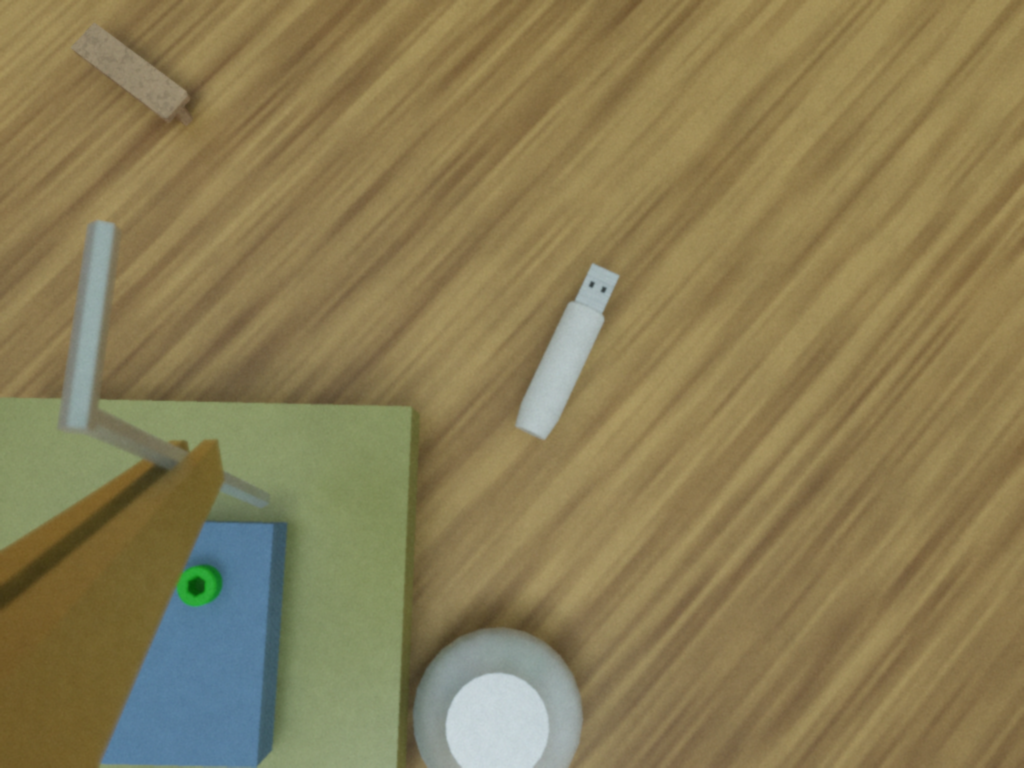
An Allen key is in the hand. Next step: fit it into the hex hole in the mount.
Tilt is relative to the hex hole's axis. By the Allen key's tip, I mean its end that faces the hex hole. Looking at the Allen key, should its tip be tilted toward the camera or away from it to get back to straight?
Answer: toward
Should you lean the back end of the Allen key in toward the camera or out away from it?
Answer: away
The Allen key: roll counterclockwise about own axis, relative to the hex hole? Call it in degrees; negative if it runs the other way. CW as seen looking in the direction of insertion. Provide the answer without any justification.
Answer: +3
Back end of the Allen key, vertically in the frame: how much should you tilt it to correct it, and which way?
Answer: 8°, down
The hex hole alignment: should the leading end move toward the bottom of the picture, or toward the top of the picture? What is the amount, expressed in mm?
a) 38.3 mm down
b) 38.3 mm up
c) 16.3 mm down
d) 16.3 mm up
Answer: c
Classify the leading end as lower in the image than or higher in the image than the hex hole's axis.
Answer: higher
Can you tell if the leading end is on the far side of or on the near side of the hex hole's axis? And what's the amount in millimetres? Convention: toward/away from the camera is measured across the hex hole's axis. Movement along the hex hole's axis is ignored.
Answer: near side, 19.4 mm
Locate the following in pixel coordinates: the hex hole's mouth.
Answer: (195, 586)
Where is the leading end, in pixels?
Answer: (262, 499)
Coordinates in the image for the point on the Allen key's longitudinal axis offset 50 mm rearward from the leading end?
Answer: (160, 452)
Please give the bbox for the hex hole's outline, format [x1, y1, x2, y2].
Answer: [186, 576, 204, 596]
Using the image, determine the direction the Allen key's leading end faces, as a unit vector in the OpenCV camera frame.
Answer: [-0.02, 0.29, 0.96]
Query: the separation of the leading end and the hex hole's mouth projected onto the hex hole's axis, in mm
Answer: 8.0 mm
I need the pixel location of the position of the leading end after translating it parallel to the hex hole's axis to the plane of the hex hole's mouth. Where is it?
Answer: (273, 499)
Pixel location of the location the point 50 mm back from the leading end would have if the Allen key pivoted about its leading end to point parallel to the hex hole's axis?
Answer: (152, 500)
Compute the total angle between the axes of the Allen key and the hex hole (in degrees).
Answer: 8°
